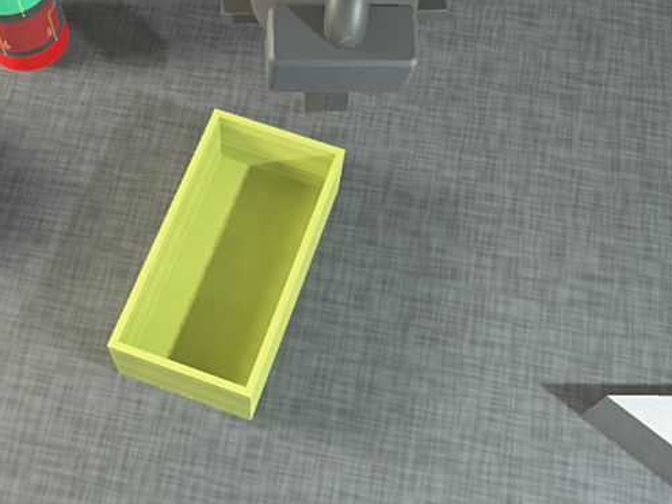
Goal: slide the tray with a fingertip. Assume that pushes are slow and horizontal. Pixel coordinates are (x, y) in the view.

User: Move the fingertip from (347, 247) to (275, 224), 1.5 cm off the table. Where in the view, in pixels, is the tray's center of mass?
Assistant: (232, 265)

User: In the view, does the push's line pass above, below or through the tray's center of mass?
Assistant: Above it

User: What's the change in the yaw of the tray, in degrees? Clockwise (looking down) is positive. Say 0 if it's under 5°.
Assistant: -21
